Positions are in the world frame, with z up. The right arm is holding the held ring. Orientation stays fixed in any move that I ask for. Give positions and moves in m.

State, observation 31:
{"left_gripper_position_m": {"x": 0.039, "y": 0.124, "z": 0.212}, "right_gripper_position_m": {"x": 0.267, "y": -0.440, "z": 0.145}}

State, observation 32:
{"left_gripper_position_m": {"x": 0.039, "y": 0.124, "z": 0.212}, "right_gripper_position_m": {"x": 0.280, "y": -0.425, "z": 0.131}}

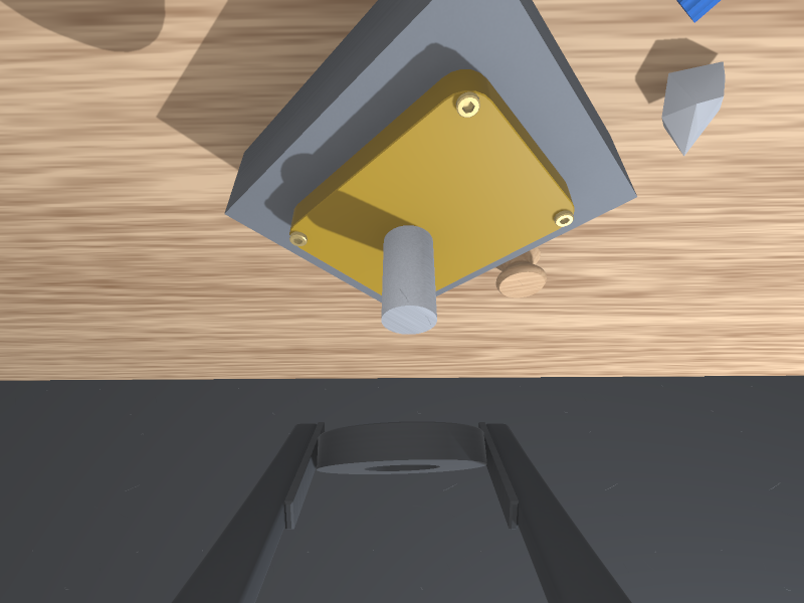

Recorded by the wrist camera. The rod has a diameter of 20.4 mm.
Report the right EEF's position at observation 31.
{"x": 0.267, "y": -0.440, "z": 0.145}
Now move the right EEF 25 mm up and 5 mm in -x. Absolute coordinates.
{"x": 0.275, "y": -0.425, "z": 0.156}
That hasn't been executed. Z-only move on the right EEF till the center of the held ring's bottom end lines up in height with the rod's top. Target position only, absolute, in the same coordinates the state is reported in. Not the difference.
{"x": 0.280, "y": -0.425, "z": 0.087}
